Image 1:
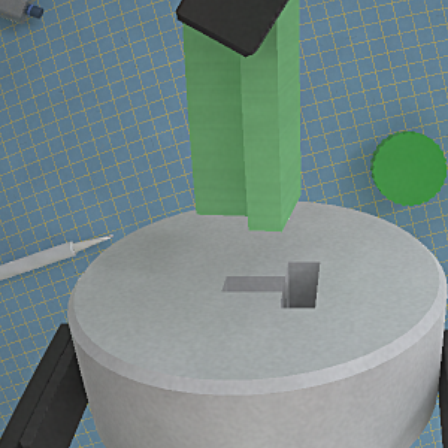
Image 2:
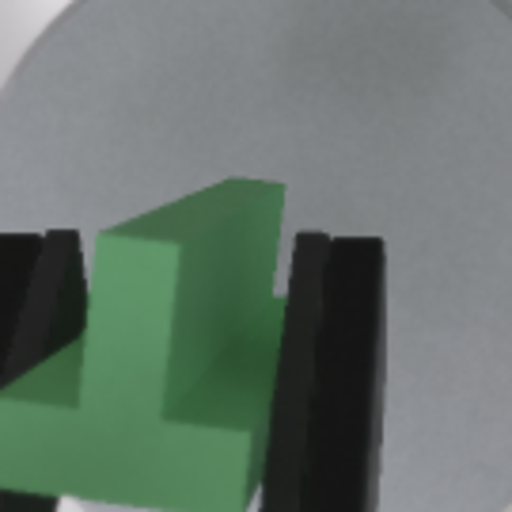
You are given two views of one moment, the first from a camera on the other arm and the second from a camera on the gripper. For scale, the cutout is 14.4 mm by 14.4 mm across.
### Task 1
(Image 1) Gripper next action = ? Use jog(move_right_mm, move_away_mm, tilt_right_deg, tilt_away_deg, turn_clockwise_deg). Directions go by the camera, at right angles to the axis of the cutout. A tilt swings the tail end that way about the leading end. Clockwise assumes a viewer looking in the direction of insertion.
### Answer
jog(3.1, -3.1, 0, 0, -7)
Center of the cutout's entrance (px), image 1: x=270, y=283
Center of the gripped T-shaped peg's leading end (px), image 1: x=245, y=210
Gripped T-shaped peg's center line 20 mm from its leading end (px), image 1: x=239, y=78
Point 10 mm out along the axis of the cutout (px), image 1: x=267, y=223
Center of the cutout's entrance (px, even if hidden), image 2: x=235, y=291
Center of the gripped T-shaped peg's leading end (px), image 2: x=249, y=264
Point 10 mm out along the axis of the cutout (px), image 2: x=220, y=304
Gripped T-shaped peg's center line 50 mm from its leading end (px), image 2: x=143, y=356
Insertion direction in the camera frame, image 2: [-0.01, -0.15, 0.99]
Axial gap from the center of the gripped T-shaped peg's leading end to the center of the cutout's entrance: 11 mm
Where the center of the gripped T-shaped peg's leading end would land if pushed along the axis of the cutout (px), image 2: x=264, y=252
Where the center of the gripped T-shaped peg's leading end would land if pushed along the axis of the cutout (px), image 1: x=250, y=275
